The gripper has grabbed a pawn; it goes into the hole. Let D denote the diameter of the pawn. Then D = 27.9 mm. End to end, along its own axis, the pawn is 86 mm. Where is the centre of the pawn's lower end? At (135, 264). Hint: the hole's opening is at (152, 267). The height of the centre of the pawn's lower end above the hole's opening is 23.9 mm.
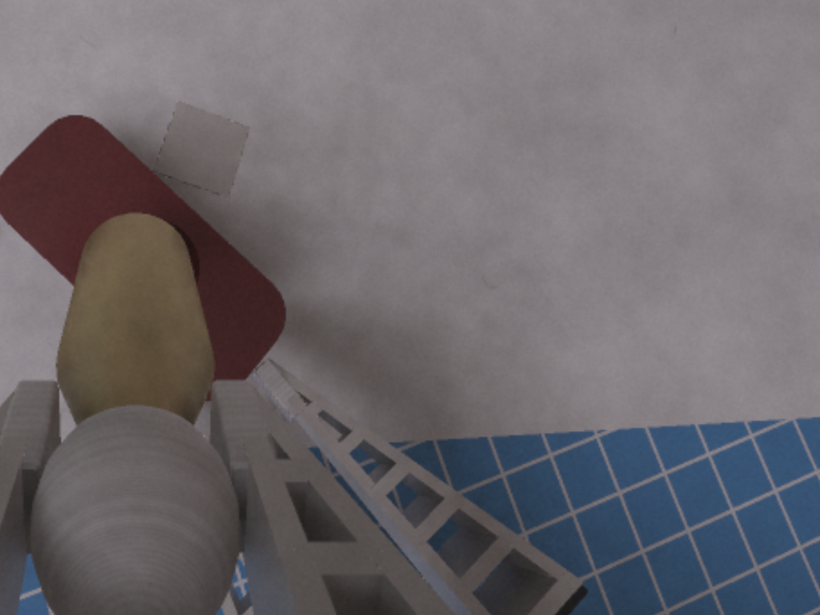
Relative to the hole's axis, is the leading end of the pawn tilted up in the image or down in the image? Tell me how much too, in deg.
Up, 22.8°

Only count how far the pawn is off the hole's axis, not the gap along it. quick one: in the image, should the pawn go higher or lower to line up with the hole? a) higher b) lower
b

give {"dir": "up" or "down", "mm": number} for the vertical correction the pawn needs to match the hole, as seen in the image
{"dir": "down", "mm": 1.6}

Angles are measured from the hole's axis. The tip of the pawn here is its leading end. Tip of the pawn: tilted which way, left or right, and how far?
4.8° to the right

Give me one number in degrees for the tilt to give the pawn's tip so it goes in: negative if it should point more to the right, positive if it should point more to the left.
+4.8°

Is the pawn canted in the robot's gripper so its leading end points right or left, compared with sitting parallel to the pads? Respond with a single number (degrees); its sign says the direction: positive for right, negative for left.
0.0
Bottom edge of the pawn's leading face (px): (135, 311)
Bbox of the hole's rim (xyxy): [103, 219, 199, 317]
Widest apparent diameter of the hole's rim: 99 px
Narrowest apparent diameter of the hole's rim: 95 px
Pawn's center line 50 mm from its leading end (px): (135, 390)
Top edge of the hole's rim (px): (151, 218)
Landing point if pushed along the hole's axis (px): (128, 262)
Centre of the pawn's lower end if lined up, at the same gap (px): (163, 270)
